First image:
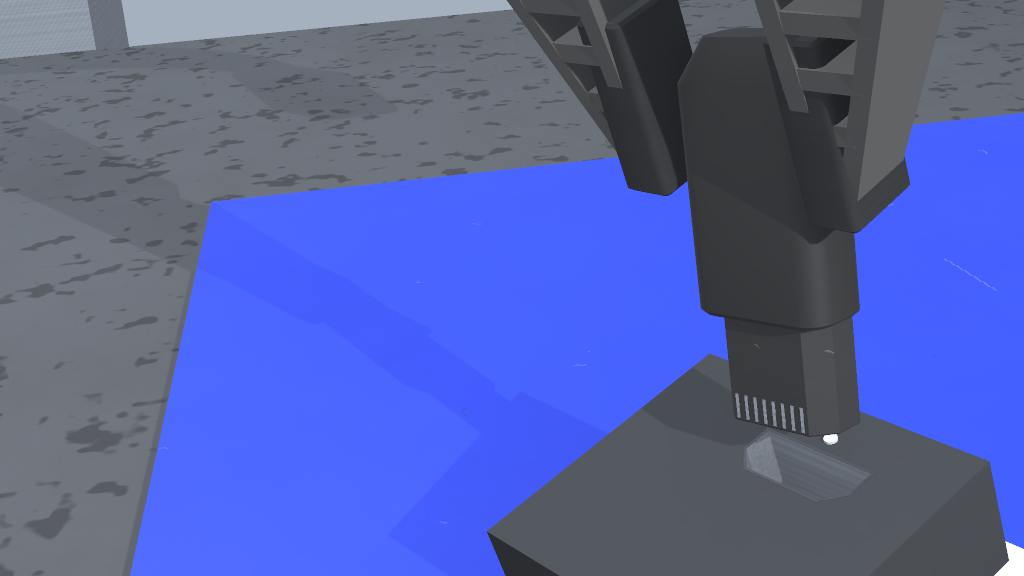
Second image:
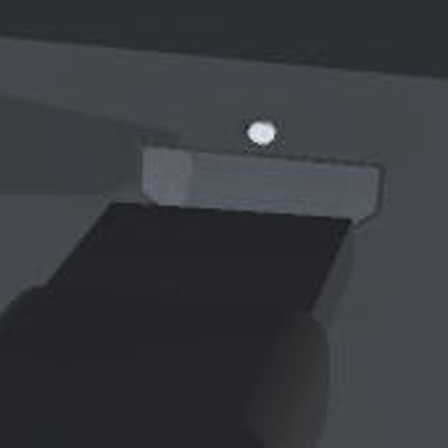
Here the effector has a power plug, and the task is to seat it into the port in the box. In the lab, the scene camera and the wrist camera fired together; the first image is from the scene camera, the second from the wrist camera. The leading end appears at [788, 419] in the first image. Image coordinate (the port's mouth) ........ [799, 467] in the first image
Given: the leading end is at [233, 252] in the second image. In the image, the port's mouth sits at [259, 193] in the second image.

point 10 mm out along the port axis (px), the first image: [783, 410]
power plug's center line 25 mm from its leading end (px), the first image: [772, 242]
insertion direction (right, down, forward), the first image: [0.30, 0.82, 0.49]
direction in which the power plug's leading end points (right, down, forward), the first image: [0.13, 0.96, 0.26]
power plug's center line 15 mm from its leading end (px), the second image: [169, 361]
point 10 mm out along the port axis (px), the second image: [236, 287]
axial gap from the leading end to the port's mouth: 7.5 mm
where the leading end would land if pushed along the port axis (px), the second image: [250, 183]
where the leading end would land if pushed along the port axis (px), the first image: [800, 461]
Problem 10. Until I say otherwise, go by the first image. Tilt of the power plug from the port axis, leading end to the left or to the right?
left
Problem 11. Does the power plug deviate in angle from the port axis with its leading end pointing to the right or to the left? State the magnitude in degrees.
left, 9.6°
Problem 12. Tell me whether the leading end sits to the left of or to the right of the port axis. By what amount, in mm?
right, 0.3 mm
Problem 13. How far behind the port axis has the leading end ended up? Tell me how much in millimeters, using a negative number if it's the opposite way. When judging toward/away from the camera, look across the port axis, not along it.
1.2
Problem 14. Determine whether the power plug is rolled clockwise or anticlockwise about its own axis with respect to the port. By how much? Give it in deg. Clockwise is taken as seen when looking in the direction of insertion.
anticlockwise, 5.1°
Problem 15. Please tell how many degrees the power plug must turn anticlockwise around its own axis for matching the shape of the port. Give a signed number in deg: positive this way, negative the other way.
-5.1
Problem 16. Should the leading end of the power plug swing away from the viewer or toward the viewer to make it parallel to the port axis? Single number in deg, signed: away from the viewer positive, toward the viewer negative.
15.7
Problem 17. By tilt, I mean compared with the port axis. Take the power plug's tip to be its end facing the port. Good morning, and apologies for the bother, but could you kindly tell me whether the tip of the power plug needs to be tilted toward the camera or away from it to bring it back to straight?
Away
